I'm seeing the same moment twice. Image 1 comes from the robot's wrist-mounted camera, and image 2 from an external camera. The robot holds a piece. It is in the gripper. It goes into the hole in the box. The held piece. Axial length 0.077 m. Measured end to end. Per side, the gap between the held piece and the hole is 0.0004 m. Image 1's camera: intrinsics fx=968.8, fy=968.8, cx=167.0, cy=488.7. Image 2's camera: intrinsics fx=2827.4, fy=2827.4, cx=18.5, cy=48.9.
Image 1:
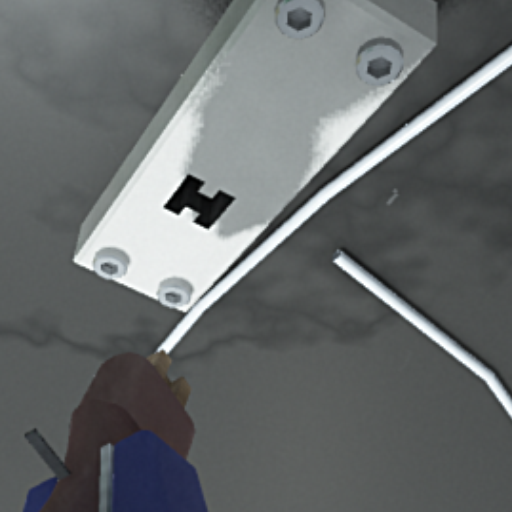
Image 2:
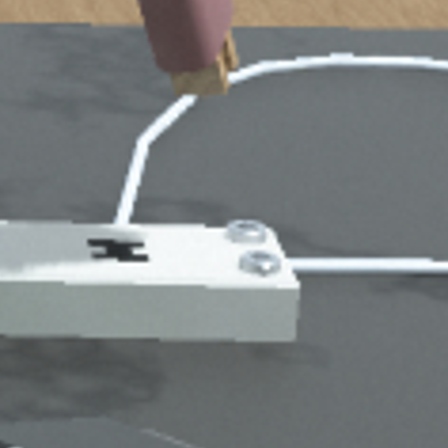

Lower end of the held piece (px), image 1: (157, 378)
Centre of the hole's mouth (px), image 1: (198, 202)
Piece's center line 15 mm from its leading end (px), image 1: (137, 424)
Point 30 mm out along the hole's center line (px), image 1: (177, 344)
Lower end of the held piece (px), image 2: (207, 80)
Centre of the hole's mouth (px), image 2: (118, 250)
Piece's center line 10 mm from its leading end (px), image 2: (193, 30)
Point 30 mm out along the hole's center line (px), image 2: (132, 70)
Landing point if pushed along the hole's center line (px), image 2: (193, 246)
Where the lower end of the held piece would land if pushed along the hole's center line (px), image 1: (178, 251)
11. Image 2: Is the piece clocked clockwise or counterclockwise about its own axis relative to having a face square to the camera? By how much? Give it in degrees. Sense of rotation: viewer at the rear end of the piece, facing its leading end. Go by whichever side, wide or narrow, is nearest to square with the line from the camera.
Unclear from this view: somewhere between 37° clockwise and 3° clockwise. A closer look or another angle would help.
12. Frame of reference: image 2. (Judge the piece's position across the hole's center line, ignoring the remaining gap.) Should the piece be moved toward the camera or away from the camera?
toward the camera
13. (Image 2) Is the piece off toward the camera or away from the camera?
away from the camera
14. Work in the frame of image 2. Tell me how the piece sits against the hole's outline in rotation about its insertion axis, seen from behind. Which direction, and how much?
Clockwise, 23 degrees
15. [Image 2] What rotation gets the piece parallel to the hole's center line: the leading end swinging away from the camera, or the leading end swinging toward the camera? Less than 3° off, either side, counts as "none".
Toward
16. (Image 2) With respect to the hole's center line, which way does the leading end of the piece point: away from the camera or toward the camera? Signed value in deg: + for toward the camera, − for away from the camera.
-20
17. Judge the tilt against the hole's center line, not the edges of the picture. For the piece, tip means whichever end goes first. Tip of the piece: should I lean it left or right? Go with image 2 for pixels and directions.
Left.
